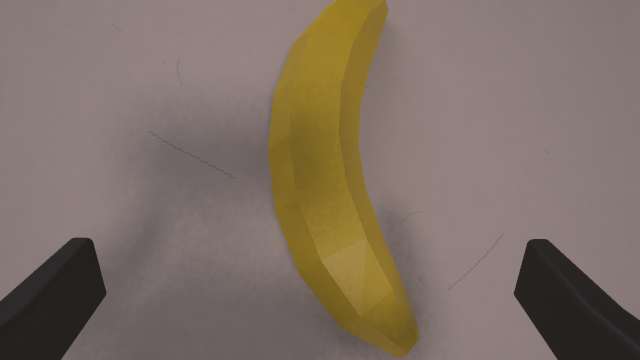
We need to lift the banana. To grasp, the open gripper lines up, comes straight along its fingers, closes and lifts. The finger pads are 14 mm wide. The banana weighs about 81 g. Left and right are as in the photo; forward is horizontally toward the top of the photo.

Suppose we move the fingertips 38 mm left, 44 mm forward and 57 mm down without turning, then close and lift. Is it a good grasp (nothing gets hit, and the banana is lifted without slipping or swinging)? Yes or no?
No

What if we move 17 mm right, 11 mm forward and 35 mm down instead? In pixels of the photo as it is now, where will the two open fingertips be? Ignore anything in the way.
(226, 236) and (515, 236)

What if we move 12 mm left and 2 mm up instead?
(33, 267) and (465, 268)

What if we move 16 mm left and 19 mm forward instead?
(35, 178) and (435, 180)

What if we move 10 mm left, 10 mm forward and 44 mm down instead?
(140, 243) and (414, 243)

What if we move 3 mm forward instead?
(102, 254) and (518, 255)

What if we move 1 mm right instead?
(105, 268) and (525, 269)
